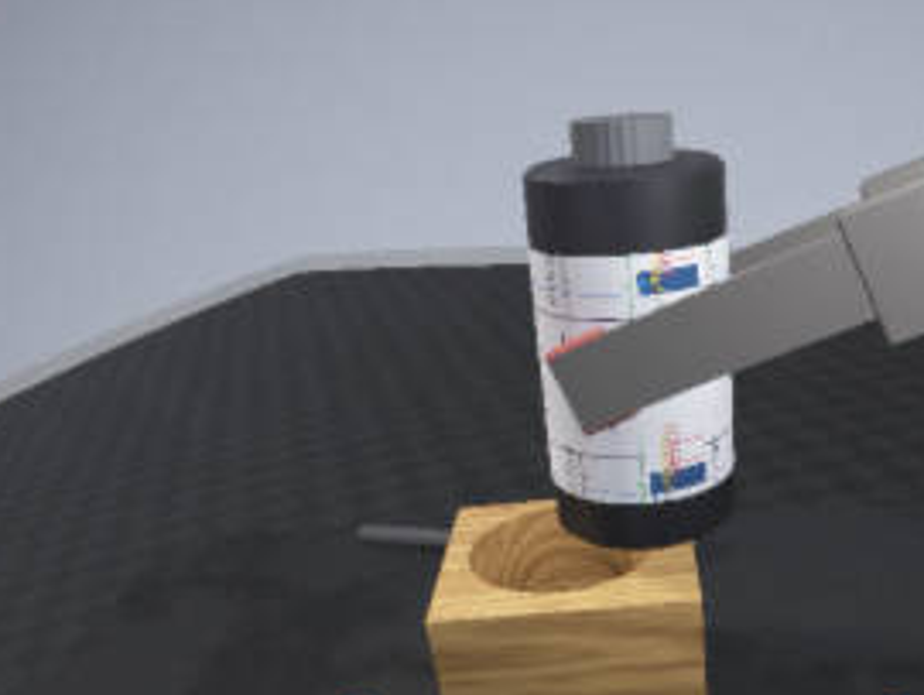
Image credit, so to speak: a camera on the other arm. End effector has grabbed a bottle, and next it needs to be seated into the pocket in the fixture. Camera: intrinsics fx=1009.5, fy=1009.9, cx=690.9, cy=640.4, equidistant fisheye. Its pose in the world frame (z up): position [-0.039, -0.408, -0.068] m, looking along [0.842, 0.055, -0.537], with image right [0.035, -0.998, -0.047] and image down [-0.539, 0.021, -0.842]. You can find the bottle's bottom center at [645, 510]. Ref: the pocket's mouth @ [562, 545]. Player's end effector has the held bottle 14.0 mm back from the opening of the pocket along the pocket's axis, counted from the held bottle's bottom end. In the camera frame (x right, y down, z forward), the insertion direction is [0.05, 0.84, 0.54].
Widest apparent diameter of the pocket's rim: 190 px
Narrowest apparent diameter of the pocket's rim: 85 px
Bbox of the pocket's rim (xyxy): [467, 505, 656, 593]
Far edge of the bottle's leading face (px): [639, 477]
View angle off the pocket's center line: 64°
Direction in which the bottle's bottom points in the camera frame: [0.04, 0.83, 0.56]
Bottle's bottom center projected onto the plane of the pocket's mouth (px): [648, 550]

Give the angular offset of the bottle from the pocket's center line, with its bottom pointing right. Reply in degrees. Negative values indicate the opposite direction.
0

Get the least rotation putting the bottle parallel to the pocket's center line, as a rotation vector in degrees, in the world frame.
[0, 2, 0]

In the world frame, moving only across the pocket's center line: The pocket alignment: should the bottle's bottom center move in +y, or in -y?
+y

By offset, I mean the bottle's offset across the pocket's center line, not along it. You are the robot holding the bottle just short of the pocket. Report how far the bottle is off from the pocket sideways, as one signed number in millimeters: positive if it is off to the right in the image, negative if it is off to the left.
+27.7 mm

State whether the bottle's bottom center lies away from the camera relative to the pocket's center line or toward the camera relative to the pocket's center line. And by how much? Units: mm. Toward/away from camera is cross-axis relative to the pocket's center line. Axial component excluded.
Hard to tell from this view: somewhere between 15.0 mm toward and 4.0 mm toward. I'd look again from closer, or from another side.

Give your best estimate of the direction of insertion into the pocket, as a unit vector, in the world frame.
[0.00, 0.00, -1.00]

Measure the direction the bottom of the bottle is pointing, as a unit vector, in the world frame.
[0.03, 0.01, -1.00]
